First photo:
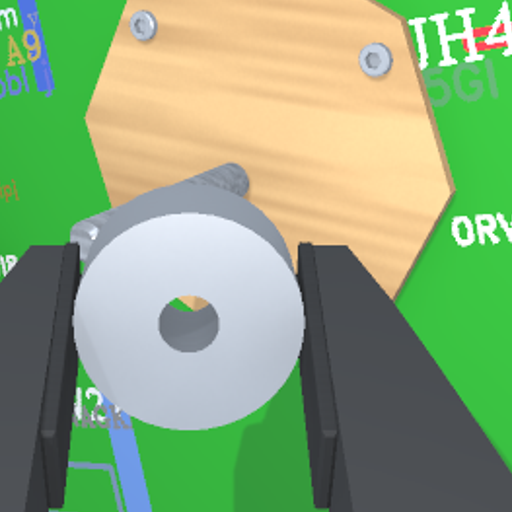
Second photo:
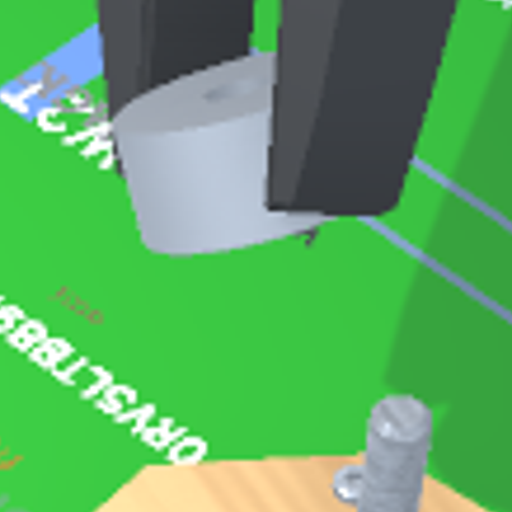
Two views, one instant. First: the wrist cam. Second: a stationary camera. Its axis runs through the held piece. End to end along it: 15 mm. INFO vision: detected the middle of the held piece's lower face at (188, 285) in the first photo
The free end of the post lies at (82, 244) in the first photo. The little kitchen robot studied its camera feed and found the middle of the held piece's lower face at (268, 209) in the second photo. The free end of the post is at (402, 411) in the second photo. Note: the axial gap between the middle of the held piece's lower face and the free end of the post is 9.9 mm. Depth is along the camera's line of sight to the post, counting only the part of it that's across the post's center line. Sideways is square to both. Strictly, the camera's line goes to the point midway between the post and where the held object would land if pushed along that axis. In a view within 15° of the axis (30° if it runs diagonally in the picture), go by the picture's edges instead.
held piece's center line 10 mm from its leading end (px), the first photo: (188, 310)
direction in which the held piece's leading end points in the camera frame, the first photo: [0.00, -0.23, 0.97]
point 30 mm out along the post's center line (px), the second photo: (430, 224)
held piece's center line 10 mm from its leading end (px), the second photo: (247, 128)
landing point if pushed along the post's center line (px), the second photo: (261, 269)
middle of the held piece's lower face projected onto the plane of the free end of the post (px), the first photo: (225, 265)
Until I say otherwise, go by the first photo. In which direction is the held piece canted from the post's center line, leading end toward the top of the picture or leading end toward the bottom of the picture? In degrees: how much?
up, 16°
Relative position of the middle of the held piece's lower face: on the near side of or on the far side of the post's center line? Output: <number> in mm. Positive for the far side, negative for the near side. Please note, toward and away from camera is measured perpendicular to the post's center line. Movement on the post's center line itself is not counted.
-25.2
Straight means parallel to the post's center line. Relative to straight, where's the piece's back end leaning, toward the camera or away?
It's leaning toward the camera.
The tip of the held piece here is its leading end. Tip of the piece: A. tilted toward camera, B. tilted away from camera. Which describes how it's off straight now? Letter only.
B
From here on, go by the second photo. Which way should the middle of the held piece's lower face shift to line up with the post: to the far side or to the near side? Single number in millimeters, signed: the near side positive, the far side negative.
20.9
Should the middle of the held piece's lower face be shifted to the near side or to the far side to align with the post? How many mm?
near side, 20.9 mm
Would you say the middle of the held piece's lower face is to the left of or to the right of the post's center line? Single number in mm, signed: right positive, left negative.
-18.9
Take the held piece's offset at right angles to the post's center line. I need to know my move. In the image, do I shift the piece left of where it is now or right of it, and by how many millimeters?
Right of it, 18.9 mm
